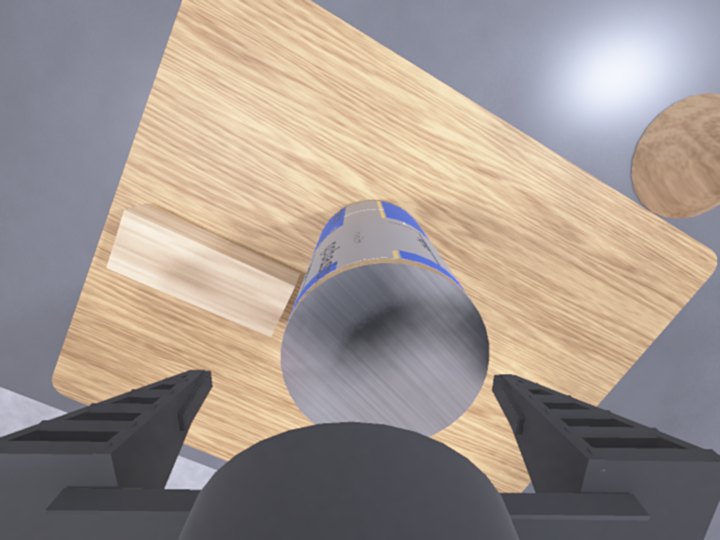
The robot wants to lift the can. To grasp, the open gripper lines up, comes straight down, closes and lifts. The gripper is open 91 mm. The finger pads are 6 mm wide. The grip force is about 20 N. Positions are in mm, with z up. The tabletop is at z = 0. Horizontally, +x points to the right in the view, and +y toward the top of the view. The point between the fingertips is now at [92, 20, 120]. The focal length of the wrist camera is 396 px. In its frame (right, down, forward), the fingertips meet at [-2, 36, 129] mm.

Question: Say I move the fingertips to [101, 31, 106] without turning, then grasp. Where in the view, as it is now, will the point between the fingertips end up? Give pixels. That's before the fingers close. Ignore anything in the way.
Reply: [377, 329]

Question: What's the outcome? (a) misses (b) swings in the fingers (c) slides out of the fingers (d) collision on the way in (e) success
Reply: e

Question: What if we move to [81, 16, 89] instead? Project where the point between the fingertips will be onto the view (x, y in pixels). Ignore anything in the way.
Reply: [325, 342]

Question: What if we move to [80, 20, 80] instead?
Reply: [324, 324]
